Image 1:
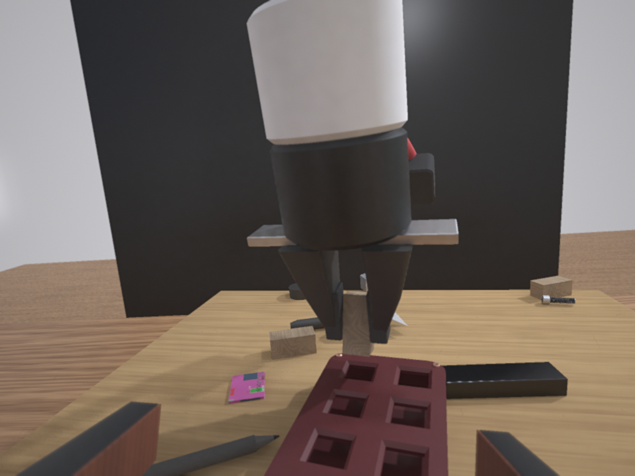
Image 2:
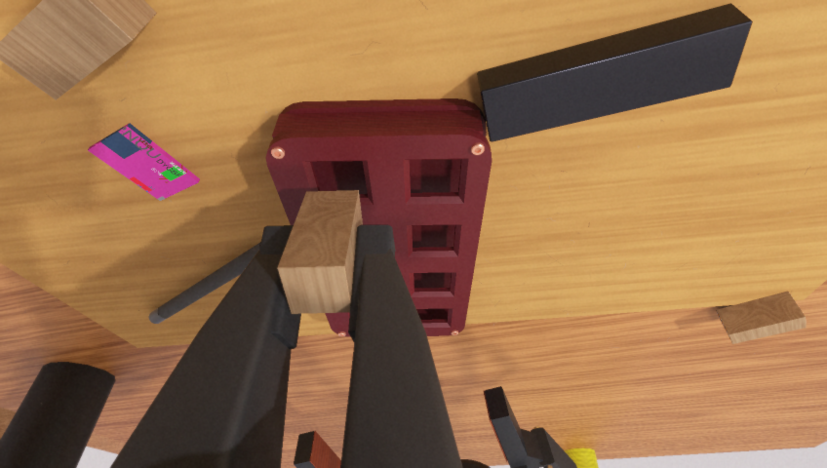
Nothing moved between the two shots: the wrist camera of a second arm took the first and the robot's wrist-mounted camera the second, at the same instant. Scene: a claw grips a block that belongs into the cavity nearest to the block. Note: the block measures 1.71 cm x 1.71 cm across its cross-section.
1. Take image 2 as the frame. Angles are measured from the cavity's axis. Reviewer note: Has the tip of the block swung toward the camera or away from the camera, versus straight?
The tip has swung 14° away from the camera.
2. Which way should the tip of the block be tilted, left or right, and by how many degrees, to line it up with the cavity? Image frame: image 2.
Left, 3 degrees
